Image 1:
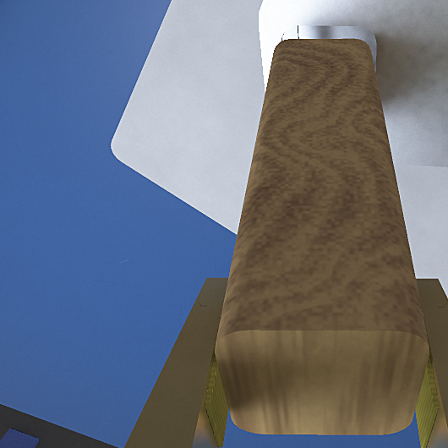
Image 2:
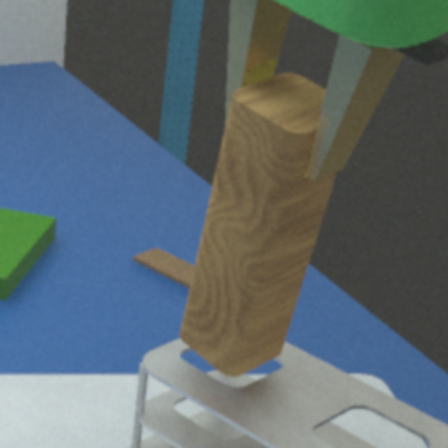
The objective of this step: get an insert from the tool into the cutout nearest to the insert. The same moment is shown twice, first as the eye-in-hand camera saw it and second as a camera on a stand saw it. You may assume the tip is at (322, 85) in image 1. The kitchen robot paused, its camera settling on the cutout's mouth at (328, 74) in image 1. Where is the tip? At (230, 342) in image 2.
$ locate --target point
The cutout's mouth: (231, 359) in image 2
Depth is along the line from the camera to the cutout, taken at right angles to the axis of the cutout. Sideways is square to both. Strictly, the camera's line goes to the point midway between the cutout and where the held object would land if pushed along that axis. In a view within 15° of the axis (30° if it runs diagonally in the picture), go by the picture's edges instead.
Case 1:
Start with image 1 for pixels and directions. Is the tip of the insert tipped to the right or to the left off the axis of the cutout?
left
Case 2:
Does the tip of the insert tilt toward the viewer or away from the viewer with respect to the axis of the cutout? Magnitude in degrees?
toward, 0.3°
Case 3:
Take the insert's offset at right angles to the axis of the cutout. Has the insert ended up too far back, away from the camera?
Yes
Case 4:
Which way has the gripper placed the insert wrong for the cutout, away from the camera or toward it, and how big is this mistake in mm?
Away from the camera, 1.8 mm.
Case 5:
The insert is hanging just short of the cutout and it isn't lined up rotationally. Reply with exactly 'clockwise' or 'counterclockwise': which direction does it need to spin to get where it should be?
counterclockwise
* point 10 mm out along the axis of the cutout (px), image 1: (324, 82)
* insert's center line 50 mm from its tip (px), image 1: (322, 147)
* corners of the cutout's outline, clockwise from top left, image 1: (279, 25), (377, 26), (373, 120), (286, 116)
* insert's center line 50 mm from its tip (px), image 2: (250, 267)
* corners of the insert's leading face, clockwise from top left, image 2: (173, 333), (230, 306), (288, 351), (230, 381)
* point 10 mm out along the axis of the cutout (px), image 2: (233, 343)
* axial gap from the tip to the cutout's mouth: 10.4 mm
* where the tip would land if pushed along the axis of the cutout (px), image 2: (227, 359)
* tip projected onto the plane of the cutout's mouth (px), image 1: (326, 77)
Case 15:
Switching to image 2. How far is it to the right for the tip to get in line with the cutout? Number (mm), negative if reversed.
1.7
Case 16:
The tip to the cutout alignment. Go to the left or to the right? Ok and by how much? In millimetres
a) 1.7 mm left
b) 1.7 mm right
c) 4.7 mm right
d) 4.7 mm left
b
